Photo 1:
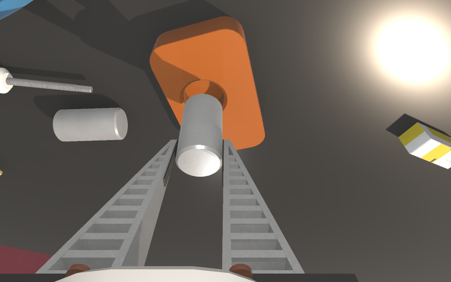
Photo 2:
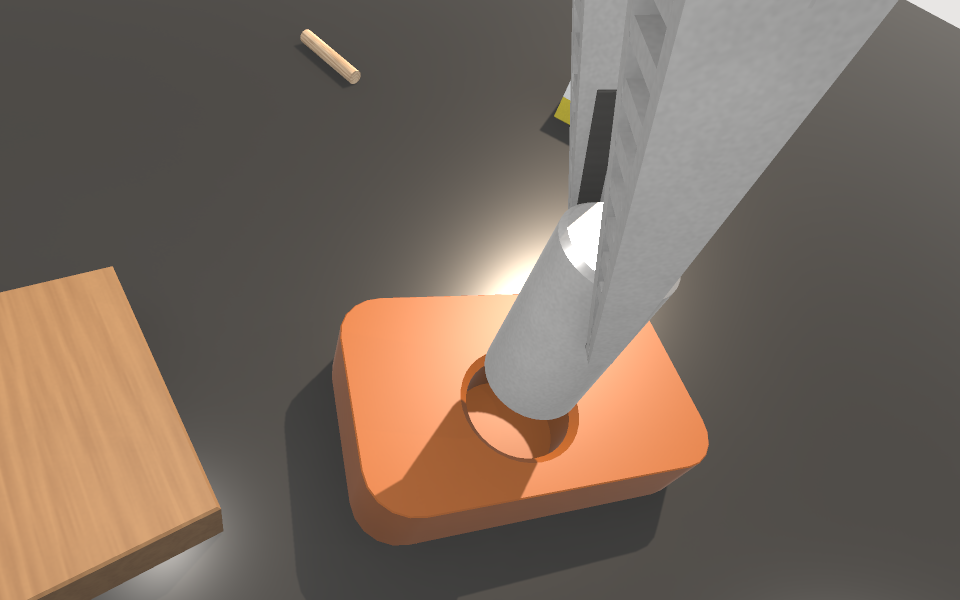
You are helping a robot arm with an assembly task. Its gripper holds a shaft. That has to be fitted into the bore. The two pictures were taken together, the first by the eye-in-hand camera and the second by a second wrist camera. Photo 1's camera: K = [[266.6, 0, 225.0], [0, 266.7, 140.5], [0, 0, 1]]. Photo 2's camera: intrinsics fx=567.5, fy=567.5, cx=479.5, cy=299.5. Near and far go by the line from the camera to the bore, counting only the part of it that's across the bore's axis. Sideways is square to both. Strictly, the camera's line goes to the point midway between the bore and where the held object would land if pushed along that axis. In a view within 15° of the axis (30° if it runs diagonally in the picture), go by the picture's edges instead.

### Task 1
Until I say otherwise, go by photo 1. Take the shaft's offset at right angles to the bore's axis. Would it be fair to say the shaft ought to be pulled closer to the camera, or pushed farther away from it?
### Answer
pushed
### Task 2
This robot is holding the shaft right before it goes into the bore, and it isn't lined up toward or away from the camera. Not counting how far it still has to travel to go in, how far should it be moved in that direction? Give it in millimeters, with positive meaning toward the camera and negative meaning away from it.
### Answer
-1.9 mm
